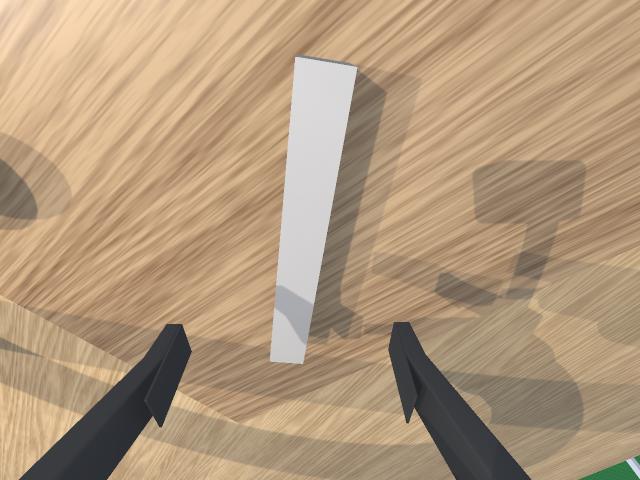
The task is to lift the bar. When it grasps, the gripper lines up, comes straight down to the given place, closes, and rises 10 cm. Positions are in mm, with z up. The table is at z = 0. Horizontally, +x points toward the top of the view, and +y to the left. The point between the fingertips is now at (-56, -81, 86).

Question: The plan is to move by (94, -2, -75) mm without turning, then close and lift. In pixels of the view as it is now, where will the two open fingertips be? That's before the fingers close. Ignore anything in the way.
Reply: (199, 67) and (385, 69)

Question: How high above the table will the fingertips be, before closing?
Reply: 11 mm

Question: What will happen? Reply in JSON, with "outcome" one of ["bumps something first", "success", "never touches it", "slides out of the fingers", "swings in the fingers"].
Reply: {"outcome": "success"}

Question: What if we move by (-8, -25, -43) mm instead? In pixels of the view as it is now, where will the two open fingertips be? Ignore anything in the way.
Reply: (263, 283) and (416, 283)

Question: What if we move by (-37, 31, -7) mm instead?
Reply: (148, 375) and (317, 373)
